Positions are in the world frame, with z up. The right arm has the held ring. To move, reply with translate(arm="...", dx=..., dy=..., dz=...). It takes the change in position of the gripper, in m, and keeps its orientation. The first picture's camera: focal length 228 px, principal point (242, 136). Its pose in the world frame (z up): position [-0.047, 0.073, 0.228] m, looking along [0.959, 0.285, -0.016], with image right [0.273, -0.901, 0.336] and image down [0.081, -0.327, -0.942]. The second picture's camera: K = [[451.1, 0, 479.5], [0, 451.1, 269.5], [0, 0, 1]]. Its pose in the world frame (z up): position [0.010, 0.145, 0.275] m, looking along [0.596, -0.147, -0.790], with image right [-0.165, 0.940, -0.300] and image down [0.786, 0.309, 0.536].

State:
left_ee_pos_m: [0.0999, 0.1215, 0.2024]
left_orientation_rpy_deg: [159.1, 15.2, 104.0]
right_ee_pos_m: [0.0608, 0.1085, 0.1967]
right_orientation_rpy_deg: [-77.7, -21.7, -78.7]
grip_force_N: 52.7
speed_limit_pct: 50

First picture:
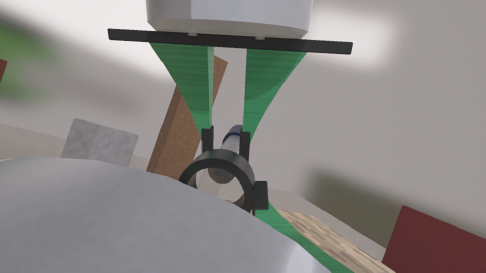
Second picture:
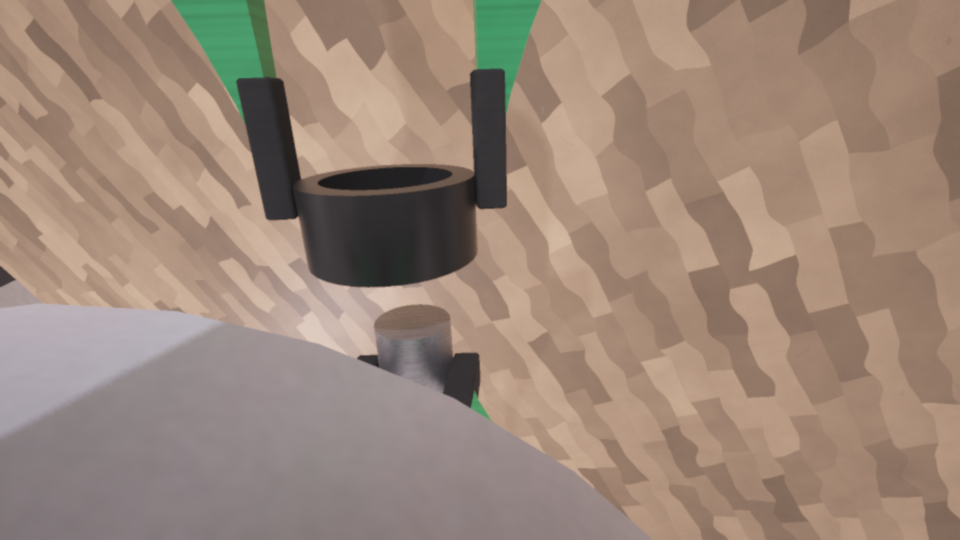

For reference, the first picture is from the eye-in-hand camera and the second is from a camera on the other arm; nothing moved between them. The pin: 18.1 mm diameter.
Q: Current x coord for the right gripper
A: 0.0608 m
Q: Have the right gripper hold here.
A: translate(arm="right", dx=0.0000, dy=0.0000, dz=0.0000)
